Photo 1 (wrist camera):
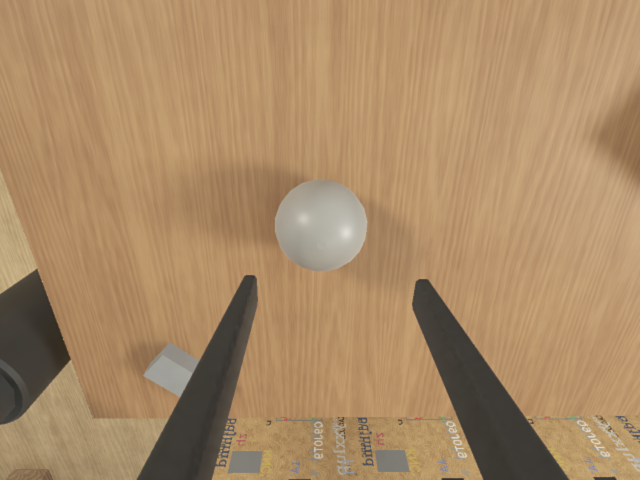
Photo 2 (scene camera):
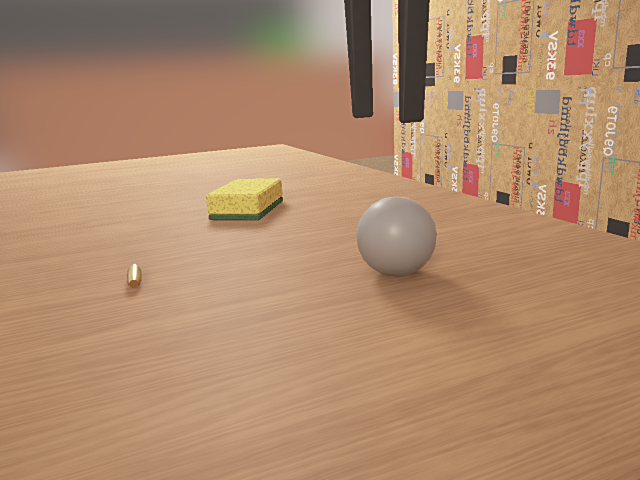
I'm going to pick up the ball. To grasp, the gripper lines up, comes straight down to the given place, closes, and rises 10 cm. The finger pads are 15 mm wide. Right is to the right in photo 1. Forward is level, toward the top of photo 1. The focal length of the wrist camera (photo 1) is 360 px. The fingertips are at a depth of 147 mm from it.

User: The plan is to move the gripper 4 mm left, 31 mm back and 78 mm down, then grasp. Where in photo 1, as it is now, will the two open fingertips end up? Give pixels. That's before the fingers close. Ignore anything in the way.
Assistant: [273, 265] and [373, 267]

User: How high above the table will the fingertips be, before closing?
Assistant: 32 mm

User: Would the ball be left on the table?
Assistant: Yes.
